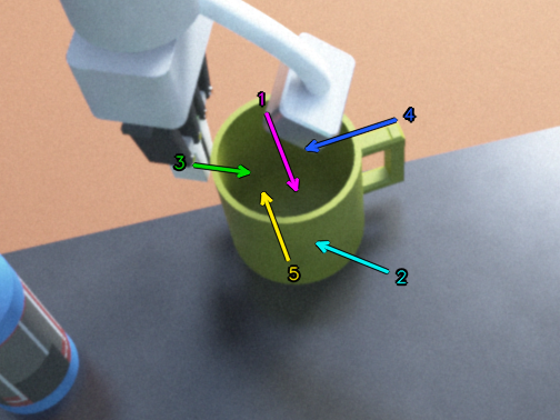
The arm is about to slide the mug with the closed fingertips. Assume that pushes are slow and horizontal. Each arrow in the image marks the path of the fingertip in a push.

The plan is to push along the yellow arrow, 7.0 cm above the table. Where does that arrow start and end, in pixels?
From (288, 259) to (263, 193)

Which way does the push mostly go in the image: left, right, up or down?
up

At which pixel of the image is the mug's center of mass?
(302, 194)

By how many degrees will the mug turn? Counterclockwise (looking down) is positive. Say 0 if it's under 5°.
-25
